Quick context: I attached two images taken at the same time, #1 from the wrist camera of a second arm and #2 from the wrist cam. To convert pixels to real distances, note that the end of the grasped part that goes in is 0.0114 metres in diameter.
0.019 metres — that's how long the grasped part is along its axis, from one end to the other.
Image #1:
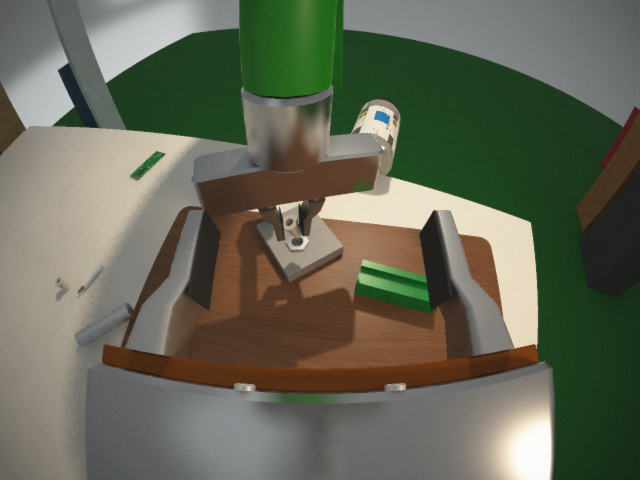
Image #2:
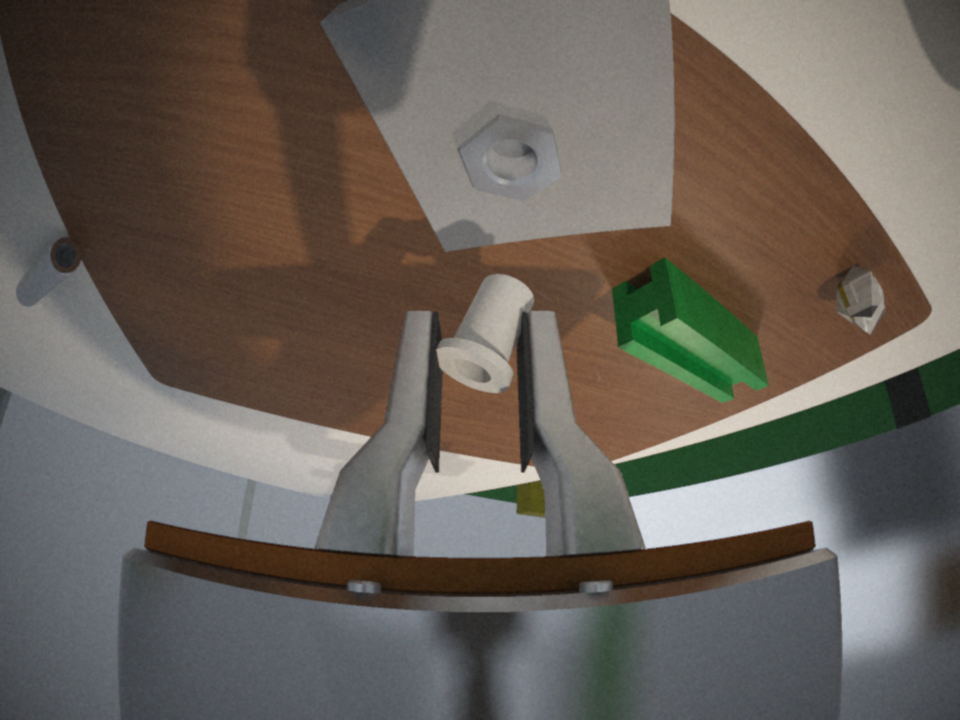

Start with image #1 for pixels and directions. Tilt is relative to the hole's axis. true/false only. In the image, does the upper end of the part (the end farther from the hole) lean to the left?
true

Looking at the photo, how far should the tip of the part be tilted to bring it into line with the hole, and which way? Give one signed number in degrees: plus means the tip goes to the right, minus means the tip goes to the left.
-18.6°

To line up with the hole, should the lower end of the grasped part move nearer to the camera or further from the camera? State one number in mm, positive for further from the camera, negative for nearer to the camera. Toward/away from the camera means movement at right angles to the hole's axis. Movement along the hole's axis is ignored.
11

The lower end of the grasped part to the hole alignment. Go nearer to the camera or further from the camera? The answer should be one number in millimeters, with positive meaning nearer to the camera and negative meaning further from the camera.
-11

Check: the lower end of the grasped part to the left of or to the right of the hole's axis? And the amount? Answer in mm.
right, 2 mm

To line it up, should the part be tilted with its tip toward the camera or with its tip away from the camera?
Tilt it 2.1° with its tip toward the camera.

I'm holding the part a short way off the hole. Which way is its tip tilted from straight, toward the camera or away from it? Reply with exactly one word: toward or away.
away
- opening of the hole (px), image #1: (297, 241)
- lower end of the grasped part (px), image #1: (297, 233)
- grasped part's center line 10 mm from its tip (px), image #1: (293, 227)
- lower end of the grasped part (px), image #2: (507, 293)
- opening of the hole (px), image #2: (512, 163)
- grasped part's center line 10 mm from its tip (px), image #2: (489, 331)
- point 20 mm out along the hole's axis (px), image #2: (510, 223)
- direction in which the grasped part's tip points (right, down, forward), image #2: [0.38, -0.82, 0.42]
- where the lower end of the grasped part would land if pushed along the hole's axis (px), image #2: (511, 200)
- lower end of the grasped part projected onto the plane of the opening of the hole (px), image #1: (300, 250)
